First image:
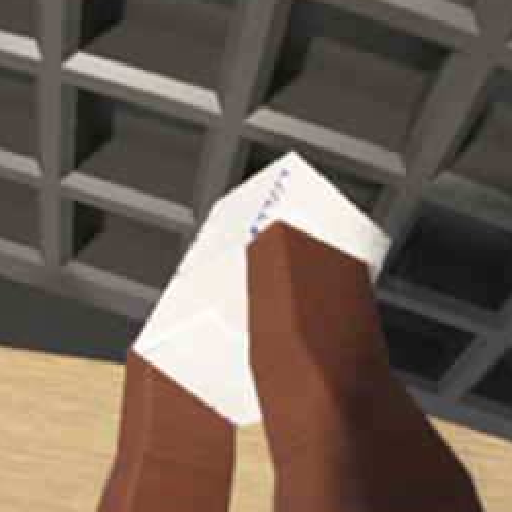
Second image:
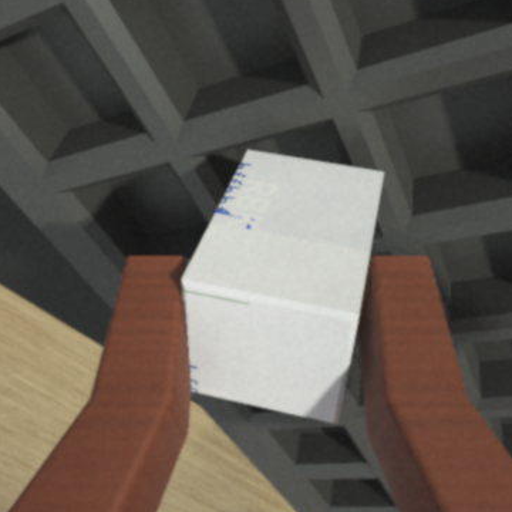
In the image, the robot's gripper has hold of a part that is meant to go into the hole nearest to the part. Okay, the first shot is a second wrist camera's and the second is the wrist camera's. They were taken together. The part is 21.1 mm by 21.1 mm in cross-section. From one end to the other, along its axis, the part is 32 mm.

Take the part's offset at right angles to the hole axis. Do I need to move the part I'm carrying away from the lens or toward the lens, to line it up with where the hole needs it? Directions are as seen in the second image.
I need to move it away from the lens.
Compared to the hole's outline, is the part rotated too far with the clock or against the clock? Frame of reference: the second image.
with
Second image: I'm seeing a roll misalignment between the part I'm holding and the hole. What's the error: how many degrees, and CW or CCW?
26° CW
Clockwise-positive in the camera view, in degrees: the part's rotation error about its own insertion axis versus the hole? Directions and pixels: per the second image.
26°
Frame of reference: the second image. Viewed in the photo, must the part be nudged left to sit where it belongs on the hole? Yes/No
Yes
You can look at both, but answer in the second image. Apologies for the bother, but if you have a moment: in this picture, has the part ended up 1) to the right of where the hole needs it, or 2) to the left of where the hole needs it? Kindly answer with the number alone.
1
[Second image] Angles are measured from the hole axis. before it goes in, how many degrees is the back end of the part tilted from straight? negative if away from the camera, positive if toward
+6°
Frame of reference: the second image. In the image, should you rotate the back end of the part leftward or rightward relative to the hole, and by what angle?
Rightward, 4°
